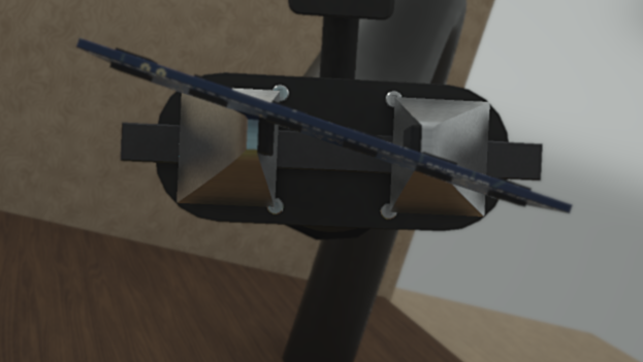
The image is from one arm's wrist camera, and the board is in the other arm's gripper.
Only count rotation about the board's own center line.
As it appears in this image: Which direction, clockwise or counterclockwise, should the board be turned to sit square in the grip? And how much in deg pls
16 degrees counterclockwise

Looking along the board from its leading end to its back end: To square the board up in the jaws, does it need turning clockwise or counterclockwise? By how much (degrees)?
16 degrees counterclockwise

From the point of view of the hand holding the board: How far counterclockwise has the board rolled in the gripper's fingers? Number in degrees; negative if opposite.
16
